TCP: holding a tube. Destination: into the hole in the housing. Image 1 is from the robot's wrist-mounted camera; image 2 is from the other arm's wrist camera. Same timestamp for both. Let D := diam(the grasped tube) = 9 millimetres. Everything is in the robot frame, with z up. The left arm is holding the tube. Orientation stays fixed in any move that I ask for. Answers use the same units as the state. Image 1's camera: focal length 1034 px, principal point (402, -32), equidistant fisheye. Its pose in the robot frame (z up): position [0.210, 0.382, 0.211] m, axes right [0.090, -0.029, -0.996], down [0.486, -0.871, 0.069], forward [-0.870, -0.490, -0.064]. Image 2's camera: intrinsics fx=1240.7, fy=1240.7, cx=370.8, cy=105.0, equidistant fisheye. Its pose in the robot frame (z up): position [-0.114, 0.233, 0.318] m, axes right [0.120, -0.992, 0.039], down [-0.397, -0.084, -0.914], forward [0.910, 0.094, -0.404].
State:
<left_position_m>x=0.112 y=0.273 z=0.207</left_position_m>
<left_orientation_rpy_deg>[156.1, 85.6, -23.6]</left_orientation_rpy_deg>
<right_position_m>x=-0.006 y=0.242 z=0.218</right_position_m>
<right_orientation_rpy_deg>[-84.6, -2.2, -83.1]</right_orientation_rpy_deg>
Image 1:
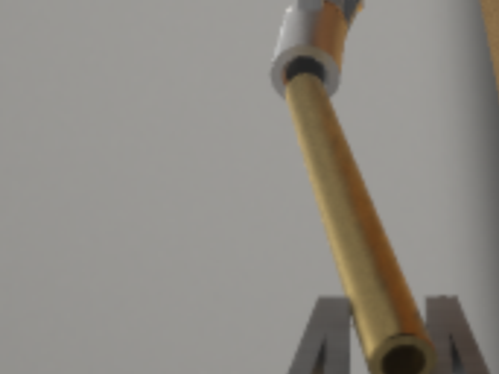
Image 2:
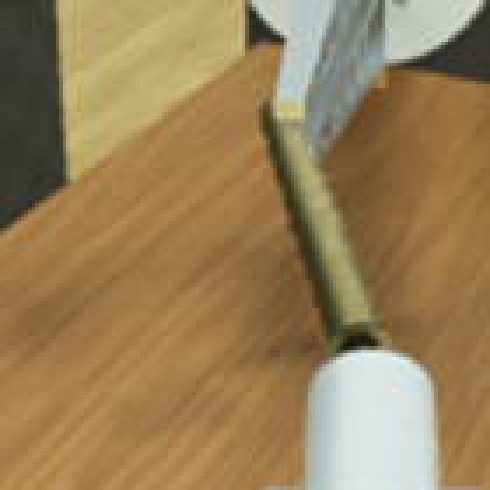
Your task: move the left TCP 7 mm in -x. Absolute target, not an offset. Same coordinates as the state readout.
x=0.105 y=0.273 z=0.207
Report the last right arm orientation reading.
[-84.6, -2.2, -83.1]
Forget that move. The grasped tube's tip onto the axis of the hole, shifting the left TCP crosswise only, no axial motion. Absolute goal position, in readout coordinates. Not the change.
x=0.112 y=0.271 z=0.208
